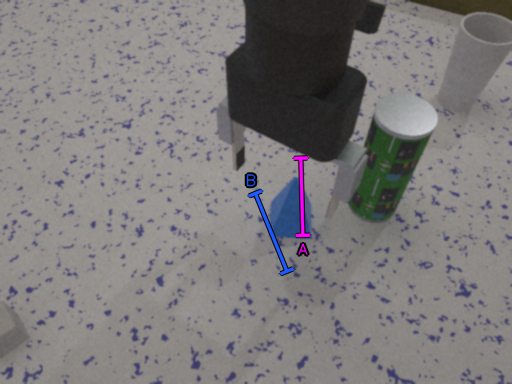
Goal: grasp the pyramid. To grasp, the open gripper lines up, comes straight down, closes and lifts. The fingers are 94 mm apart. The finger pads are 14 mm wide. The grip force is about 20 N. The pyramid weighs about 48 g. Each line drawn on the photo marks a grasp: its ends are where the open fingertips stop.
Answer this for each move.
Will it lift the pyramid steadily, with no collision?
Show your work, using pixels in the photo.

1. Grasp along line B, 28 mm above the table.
Open fingertips: [255, 193] and [286, 271]
Way in: the body of the gripper hits the can at [384, 103].
Answer: No.
